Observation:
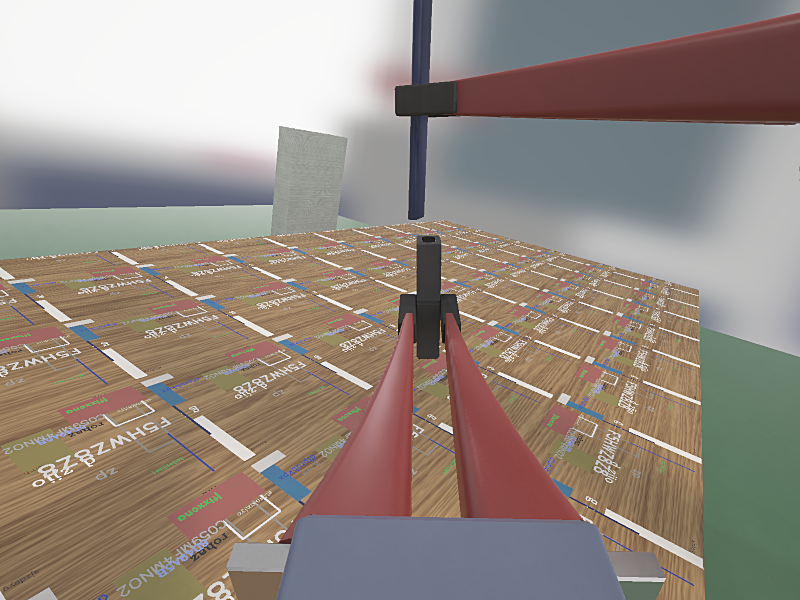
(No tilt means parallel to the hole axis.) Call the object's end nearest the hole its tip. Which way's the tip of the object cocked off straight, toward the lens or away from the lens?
Away
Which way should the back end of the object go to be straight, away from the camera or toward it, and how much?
Away from the camera, 2 degrees.
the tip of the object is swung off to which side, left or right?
left
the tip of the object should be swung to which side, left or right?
right
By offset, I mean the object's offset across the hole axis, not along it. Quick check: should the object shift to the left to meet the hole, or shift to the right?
It should shift to the right.
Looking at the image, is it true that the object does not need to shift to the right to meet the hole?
No
